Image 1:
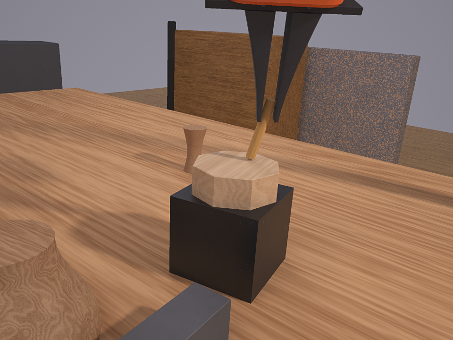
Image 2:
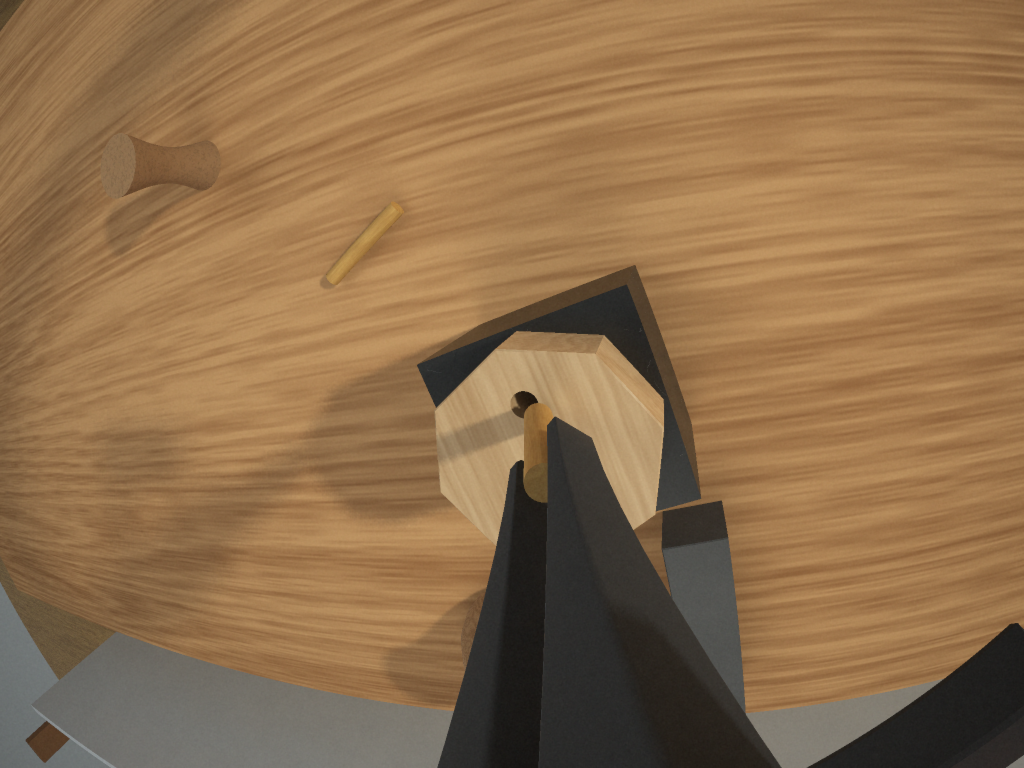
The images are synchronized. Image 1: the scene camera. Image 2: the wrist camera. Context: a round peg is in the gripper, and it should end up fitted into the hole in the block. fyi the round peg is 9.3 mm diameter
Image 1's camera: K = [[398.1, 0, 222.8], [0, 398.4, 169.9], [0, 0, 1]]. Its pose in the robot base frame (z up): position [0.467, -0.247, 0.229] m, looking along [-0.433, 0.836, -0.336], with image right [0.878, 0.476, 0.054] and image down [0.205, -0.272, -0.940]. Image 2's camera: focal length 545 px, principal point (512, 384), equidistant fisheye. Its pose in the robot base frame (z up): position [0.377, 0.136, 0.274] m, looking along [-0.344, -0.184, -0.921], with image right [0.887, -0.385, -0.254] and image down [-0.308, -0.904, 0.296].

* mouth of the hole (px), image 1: (248, 158)
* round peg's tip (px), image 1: (250, 157)
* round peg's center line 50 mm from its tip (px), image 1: (267, 109)
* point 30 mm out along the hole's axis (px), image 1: (250, 128)
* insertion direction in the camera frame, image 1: [-0.05, 0.94, 0.34]
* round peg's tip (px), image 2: (538, 417)
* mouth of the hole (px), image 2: (524, 404)
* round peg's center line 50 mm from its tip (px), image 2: (543, 468)
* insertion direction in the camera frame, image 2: [0.25, -0.30, 0.92]
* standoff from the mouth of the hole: 3.1 mm
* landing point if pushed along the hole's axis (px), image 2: (540, 413)
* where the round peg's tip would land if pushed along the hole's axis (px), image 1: (250, 160)

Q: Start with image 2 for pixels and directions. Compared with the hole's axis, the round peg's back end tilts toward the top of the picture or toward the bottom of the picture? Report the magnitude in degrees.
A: up, 7°

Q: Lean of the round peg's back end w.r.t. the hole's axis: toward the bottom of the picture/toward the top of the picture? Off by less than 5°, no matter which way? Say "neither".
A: up

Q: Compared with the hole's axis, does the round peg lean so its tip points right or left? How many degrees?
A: left, 13°

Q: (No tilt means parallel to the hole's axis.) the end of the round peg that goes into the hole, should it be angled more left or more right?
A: right

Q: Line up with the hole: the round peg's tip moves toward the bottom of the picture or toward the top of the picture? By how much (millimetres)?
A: up, 2.6 mm

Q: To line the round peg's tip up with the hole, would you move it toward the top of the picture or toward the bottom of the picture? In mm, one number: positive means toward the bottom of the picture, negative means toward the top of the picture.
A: -2.6
